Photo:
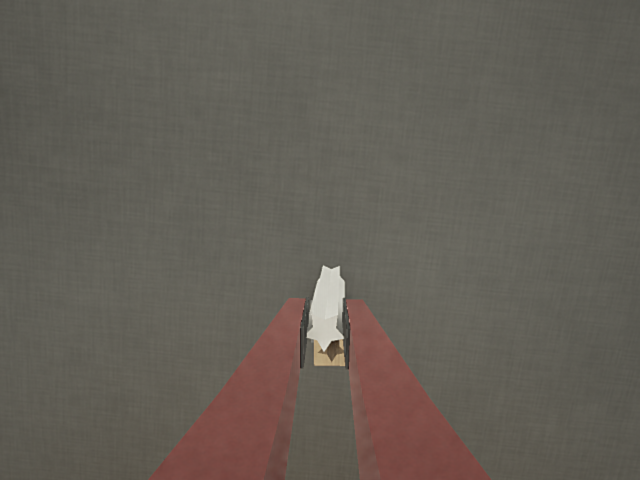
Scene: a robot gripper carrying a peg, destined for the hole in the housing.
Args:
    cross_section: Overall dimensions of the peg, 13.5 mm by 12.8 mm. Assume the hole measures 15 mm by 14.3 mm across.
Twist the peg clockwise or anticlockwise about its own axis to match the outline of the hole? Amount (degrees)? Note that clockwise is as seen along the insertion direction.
Anticlockwise, 1°
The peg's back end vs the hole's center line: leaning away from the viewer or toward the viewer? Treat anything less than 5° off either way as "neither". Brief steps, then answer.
If it were straight, the peg would be seen about 15° from end-on
It's seen about 15° from end-on
Its back end leans 15 - 15 = 0°
Answer: neither
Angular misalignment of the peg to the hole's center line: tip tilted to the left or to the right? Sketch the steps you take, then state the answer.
Tip at (331, 276)
50 mm back along its center line: (326, 313)
If it were straight, that would be at (332, 313)
The difference has a component of 5.7 px to the left
At about 2.73 px/mm, that's 5.7 / 2.73 = 2.1 mm
Its back end leans asin(2.1 / 50) = 2° that way, so its tip points to the right
Answer: Right
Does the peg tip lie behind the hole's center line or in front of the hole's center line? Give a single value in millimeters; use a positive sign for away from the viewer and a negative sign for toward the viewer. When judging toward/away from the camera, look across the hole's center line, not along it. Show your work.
Tip at (331, 276), hole at (331, 348)
Gap along the axis ≈ 1.6 mm
Pushed straight in, it lands at (331, 275)
Its miss has a component of 72.6 px toward the viewer
Scale that way ≈ 1.83 px/mm
Offset = 72.6 / 1.83 = 39.7 mm
Answer: -39.7
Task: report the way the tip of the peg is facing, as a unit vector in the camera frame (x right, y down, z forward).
[0.06, -0.16, 0.98]
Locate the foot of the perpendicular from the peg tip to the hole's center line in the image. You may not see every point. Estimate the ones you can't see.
(331, 350)
